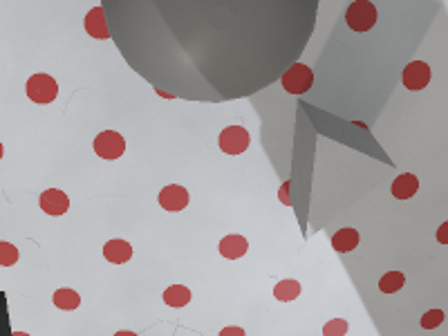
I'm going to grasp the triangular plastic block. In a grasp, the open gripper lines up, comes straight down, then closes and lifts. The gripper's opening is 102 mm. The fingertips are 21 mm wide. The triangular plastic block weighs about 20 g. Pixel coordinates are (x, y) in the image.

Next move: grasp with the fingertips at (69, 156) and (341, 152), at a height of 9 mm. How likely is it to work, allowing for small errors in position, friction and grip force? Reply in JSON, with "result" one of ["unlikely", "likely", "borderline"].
{"result": "unlikely"}
